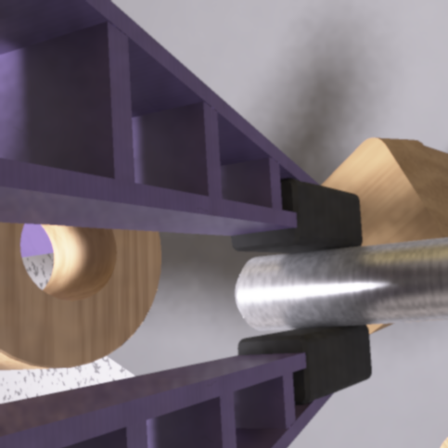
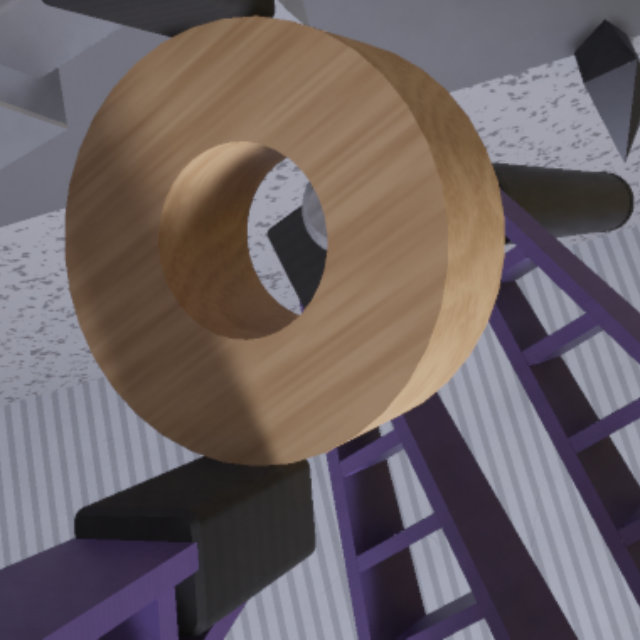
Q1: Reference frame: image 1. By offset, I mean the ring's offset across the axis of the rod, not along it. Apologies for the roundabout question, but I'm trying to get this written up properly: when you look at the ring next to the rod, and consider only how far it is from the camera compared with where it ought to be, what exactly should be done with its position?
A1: Move it farther from the camera

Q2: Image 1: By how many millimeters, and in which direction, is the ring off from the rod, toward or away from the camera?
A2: 8.0 mm toward the camera

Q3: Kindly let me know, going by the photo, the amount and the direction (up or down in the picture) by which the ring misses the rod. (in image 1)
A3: Up, 10.2 mm

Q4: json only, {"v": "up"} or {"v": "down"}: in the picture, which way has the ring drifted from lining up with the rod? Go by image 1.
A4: {"v": "up"}

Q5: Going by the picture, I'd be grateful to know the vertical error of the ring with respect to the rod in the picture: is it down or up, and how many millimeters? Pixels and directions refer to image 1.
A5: Up, 10.2 mm
